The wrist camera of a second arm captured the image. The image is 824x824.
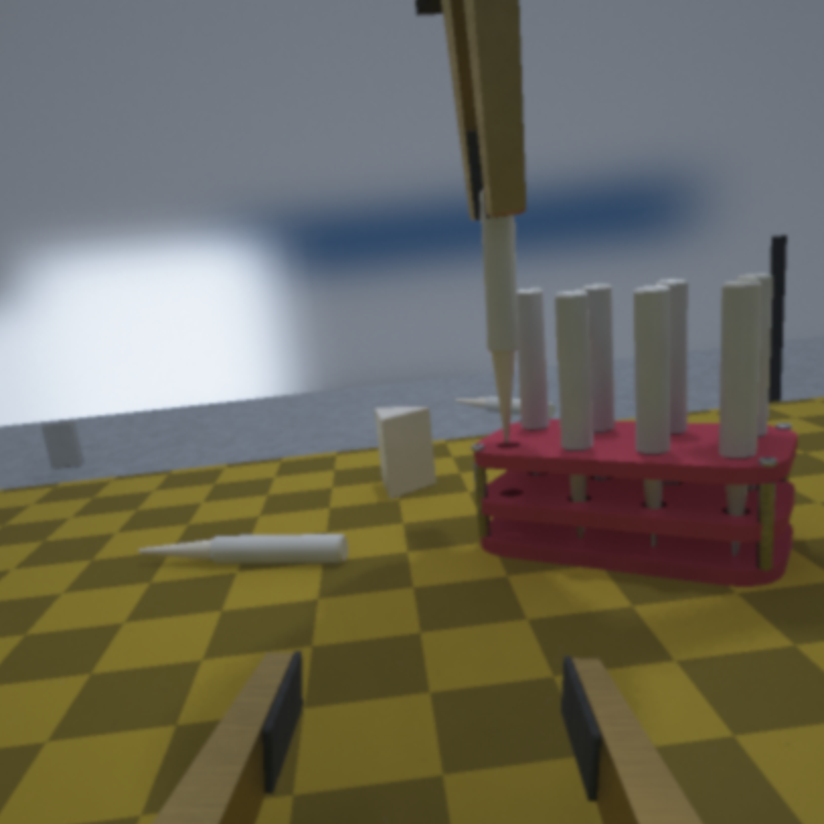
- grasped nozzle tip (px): (506, 441)
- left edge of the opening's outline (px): (496, 446)
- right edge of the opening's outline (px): (520, 444)
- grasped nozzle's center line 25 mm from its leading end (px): (504, 379)
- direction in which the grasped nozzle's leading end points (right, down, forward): [0.08, 0.93, 0.36]
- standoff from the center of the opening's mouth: 1.6 mm
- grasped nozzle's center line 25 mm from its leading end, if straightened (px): (502, 378)
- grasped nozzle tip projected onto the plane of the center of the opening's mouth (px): (507, 445)
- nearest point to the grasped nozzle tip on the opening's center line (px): (508, 441)

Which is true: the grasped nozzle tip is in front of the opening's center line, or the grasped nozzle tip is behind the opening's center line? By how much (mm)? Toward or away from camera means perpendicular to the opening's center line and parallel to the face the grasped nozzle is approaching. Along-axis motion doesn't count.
Hard to tell from this view: probably between 11.0 mm in front and 3.0 mm behind. A closer look or another angle would help.

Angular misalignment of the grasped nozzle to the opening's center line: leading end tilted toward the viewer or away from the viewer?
away

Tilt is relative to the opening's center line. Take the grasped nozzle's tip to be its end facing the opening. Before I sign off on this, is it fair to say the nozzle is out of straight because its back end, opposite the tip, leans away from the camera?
No
